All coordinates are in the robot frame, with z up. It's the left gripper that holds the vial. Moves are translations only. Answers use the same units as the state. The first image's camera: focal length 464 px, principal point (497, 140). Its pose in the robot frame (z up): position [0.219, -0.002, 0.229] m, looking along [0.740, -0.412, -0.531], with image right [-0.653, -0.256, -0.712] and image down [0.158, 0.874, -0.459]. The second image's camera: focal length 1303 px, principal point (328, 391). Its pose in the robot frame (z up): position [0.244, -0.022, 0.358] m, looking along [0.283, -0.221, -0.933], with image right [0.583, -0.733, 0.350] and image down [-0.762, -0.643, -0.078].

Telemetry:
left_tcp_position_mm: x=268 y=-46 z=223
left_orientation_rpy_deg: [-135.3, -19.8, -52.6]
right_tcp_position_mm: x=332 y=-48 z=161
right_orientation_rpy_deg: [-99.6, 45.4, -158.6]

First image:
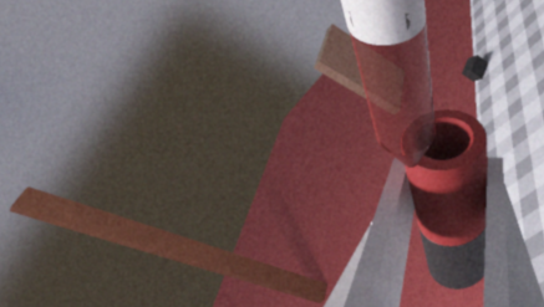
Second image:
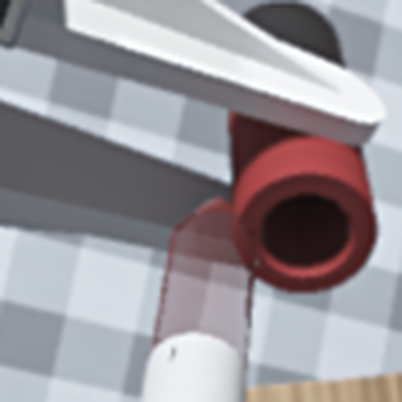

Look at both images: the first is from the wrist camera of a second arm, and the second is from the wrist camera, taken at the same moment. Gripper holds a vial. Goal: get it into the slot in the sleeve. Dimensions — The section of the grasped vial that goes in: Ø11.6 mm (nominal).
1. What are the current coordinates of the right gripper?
x=332 y=-48 z=161
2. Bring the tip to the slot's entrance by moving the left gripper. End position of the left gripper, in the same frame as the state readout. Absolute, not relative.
x=278 y=-60 z=212
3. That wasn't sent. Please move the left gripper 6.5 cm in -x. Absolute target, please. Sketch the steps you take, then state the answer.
Now at x=268 y=-46 z=223
Move by x=-65 y=0 z=0
x: 268 - 65 = 203
y: -46 + 0 = -46
z: 223 + 0 = 223
=> x=203 y=-46 z=223
